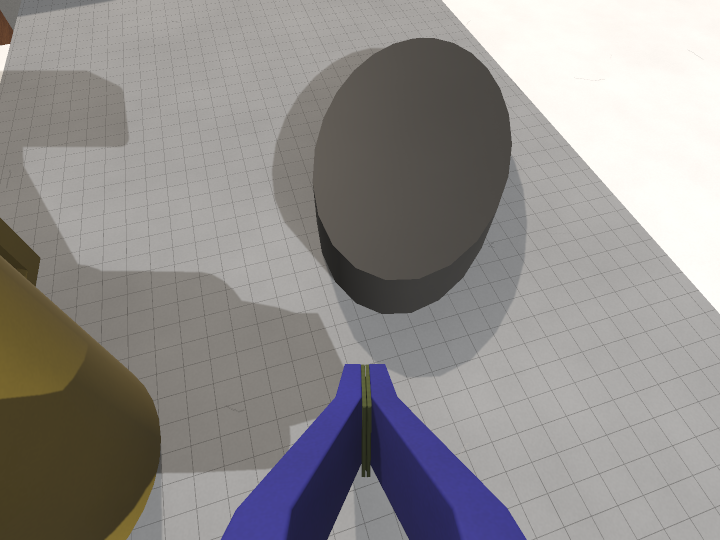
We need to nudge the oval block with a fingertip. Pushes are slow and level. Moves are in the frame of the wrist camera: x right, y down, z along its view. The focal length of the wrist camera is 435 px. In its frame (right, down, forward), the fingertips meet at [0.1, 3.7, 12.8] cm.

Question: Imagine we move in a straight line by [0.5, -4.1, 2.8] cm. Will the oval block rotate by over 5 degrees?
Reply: No.

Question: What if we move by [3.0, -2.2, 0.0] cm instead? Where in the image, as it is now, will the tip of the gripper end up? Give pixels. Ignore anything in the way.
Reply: [466, 320]
